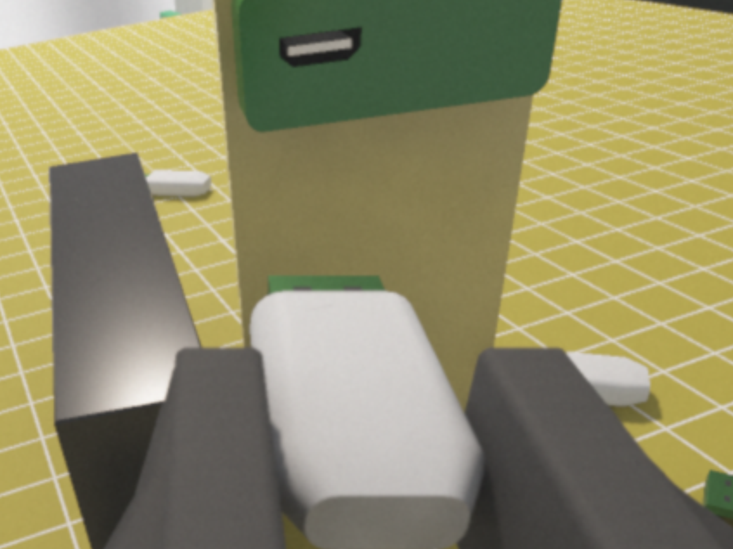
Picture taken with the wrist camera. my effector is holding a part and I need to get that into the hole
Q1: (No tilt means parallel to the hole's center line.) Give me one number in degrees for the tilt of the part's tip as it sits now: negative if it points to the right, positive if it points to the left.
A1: -6°
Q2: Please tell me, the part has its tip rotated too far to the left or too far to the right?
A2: Too far to the right.
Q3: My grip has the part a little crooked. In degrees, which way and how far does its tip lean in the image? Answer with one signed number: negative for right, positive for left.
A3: -6°
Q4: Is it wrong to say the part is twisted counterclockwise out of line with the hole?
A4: Yes
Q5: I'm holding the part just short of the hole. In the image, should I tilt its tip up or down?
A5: Up
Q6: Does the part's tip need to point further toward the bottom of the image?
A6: No
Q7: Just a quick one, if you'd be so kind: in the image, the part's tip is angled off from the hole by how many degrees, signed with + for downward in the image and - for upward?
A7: +2°
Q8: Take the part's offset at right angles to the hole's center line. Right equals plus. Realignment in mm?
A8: 10.7 mm
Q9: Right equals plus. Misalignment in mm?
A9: -10.7 mm
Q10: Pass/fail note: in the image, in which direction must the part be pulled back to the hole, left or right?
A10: Right
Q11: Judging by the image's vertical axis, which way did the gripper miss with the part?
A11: Down
